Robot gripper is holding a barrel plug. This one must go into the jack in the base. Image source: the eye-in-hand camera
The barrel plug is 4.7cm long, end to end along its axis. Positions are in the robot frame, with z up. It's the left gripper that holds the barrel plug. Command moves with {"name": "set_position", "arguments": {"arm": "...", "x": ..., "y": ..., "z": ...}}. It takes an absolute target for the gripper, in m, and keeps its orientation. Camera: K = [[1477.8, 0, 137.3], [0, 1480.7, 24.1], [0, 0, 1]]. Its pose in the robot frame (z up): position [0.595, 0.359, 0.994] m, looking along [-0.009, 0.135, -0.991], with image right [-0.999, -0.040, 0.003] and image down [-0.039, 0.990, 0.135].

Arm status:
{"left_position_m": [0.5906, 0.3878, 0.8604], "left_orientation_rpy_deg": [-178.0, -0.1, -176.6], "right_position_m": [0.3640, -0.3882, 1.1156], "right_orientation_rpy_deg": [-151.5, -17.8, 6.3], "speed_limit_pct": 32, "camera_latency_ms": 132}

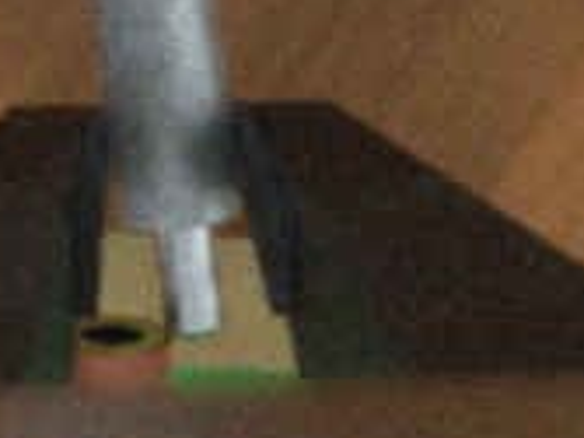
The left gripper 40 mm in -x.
{"name": "set_position", "arguments": {"arm": "left", "x": 0.5506, "y": 0.3878, "z": 0.8604}}
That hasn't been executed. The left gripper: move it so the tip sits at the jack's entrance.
{"name": "set_position", "arguments": {"arm": "left", "x": 0.5981, "y": 0.3883, "z": 0.8607}}
